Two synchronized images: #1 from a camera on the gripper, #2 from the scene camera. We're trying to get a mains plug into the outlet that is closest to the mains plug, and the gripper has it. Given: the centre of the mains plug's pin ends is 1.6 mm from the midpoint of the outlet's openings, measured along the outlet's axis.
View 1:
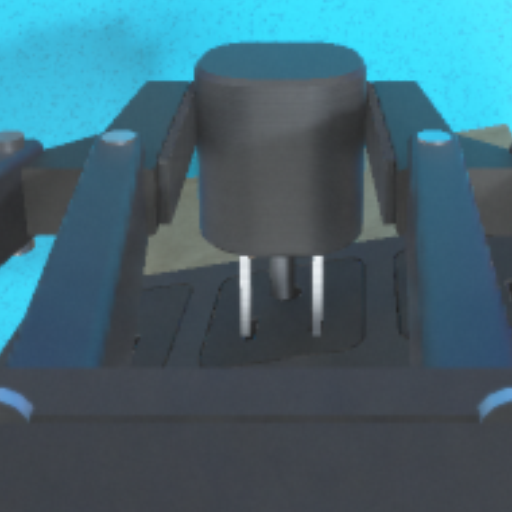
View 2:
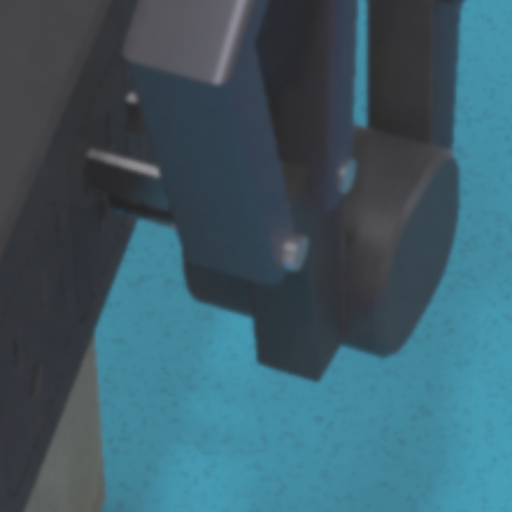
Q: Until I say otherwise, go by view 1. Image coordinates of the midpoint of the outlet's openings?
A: (286, 308)

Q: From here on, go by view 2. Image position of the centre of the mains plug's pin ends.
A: (110, 165)

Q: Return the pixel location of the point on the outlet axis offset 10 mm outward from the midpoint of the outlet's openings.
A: (166, 193)

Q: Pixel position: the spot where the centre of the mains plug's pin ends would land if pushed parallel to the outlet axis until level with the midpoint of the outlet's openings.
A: (99, 164)

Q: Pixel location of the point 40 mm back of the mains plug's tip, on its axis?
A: (361, 238)

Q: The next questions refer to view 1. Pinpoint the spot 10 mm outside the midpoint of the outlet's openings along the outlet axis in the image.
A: (275, 262)

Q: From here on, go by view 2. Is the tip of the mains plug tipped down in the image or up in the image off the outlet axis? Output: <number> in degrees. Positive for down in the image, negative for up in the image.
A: -8

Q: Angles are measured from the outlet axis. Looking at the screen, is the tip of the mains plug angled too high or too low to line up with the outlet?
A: Too high

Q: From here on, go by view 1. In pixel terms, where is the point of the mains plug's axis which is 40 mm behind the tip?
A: (281, 110)

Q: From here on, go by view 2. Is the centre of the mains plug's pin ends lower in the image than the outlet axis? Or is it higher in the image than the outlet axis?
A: higher

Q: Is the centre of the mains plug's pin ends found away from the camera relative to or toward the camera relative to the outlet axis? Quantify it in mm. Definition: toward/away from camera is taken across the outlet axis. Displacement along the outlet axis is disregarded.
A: toward, 2.4 mm

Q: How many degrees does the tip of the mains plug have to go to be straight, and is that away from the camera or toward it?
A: 9°, toward the camera

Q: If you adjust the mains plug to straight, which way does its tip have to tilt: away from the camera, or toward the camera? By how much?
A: Toward the camera, 9 degrees

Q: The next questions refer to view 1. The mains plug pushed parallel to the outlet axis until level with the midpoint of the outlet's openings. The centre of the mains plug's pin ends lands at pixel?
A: (283, 319)

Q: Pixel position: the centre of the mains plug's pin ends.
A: (282, 312)

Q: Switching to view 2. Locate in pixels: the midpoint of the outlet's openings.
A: (100, 184)
